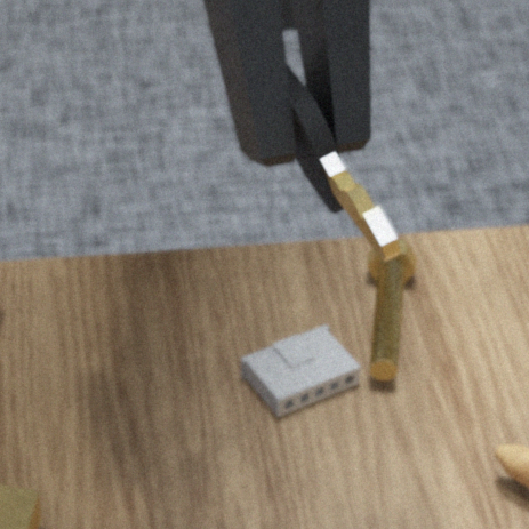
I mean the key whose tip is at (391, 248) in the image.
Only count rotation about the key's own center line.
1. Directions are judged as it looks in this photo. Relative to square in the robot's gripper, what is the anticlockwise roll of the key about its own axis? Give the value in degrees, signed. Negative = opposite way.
17
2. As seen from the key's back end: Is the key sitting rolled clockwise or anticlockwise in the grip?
Clockwise
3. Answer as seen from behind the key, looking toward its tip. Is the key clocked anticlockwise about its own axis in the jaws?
No
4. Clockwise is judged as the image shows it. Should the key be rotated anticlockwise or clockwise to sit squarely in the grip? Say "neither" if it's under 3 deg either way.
Clockwise
